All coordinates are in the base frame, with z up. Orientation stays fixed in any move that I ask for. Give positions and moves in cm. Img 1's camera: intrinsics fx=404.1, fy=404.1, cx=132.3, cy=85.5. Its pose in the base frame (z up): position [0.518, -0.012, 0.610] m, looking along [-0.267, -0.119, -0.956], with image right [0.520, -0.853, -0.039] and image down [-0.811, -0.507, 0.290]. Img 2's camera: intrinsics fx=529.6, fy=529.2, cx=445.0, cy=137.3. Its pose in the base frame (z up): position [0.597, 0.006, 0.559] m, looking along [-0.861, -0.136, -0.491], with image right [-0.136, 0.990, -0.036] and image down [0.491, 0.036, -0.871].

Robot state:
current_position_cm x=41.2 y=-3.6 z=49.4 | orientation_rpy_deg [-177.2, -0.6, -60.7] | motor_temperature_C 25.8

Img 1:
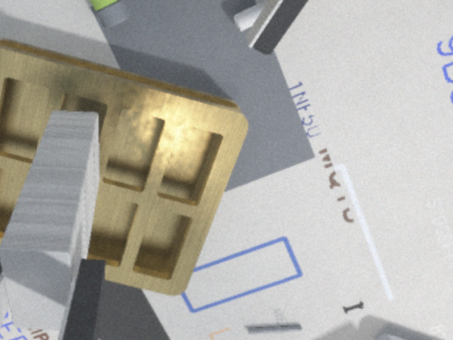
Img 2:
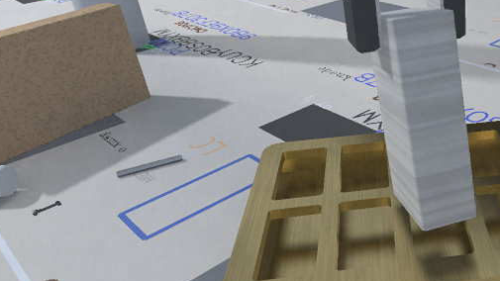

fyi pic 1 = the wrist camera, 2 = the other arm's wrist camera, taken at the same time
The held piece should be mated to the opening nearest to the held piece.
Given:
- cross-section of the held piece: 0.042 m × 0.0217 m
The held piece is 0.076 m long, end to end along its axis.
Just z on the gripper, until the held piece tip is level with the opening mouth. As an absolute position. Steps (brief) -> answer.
Now at x=41.2 y=-3.6 z=49.4
Move by x=0.0 y=0.0 z=-0.8
x: 41.2 + 0.0 = 41.2
y: -3.6 + 0.0 = -3.6
z: 49.4 - 0.8 = 48.6
=> x=41.2 y=-3.6 z=48.6
